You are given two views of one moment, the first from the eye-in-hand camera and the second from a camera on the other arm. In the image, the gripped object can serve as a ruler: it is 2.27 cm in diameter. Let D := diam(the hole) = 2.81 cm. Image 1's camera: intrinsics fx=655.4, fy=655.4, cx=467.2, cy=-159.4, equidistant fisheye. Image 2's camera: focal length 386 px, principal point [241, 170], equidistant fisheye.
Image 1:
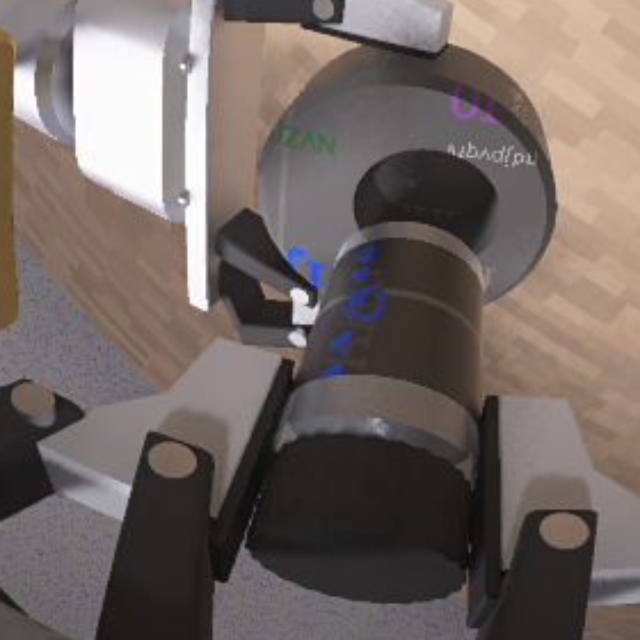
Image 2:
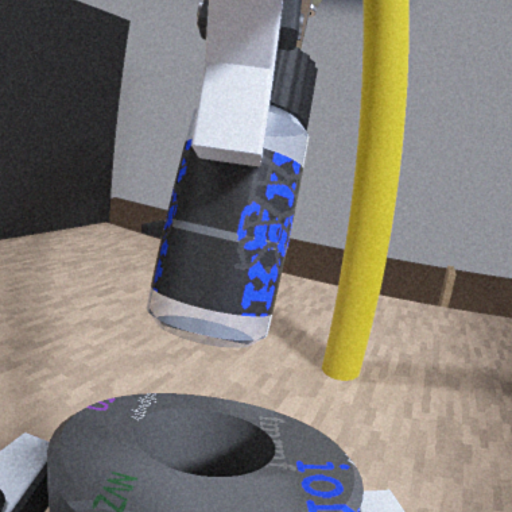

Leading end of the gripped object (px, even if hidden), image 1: [410, 269]
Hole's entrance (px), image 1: [426, 212]
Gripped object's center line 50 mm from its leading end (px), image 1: [358, 547]
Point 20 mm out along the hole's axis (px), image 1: [416, 273]
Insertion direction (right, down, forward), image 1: [0.03, 0.01, 1.00]
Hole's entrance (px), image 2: [204, 438]
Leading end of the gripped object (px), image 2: [204, 330]
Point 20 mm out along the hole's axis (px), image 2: [219, 347]
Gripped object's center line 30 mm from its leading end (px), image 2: [240, 172]
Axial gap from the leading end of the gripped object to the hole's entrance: 23.1 mm
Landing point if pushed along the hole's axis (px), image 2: [188, 437]
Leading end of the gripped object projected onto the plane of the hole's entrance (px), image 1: [423, 198]

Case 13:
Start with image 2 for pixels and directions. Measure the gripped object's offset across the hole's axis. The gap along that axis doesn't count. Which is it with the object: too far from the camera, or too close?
Too close to the camera, 0.8 mm.

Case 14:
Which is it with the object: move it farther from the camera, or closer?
Move it farther from the camera, 0.8 mm.

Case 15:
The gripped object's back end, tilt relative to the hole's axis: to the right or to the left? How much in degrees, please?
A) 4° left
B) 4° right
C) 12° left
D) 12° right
B
